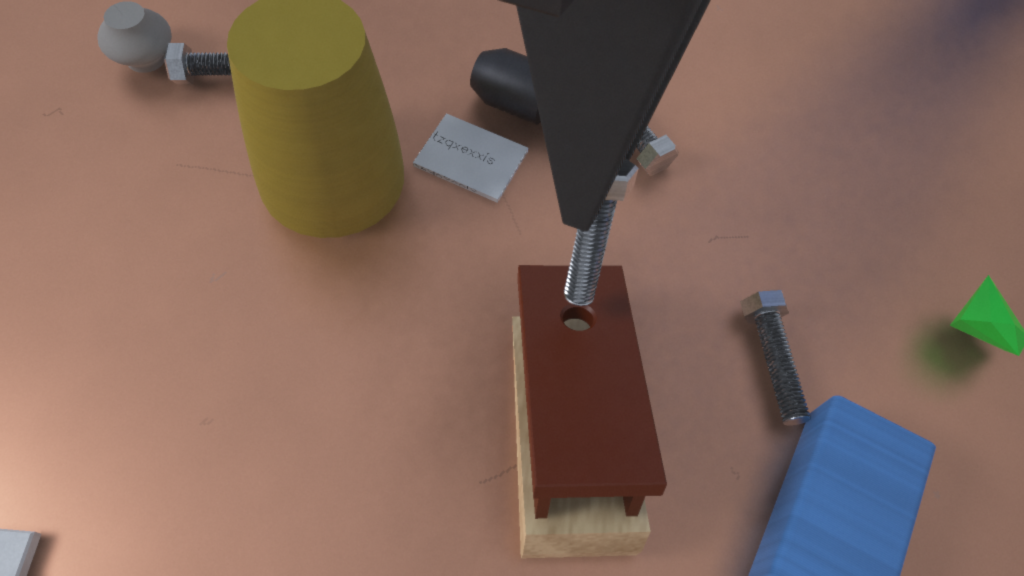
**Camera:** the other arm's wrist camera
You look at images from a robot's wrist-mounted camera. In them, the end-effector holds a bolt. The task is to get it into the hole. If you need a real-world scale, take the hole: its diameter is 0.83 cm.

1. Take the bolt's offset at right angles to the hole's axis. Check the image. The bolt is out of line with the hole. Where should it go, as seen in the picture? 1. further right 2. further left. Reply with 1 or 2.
1
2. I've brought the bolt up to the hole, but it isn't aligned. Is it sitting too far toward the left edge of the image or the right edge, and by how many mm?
The left edge, 0.9 mm
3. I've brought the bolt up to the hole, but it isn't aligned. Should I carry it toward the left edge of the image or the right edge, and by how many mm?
The right edge, 0.9 mm
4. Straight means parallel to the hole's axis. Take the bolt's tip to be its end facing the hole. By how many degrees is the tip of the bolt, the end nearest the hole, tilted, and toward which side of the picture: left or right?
2° to the left
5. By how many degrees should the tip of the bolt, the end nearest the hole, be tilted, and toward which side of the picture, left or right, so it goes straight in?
2° to the right
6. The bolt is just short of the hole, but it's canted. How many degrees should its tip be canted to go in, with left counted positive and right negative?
-2°
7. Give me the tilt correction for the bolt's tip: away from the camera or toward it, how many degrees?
Away from the camera, 9°
